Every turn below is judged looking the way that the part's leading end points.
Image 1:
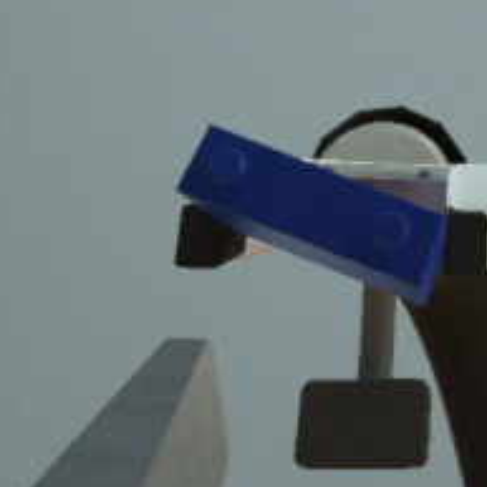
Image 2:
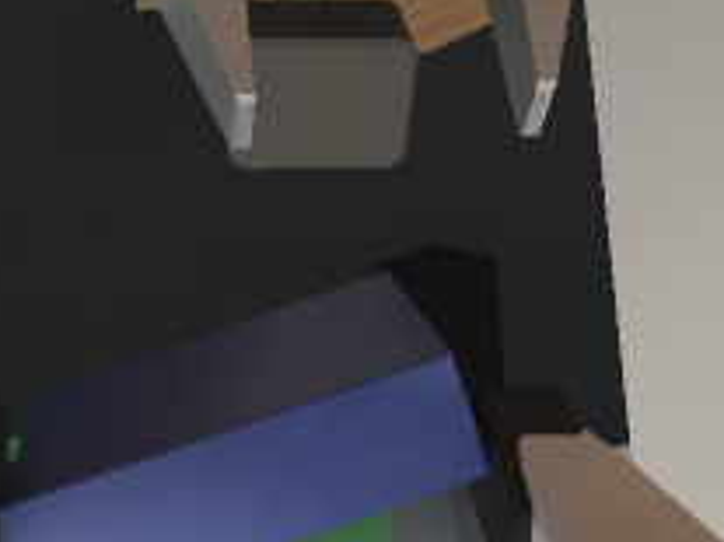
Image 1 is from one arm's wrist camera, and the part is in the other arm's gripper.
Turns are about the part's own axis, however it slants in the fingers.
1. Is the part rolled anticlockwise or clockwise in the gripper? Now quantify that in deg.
anticlockwise, 19°

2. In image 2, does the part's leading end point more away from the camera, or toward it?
away
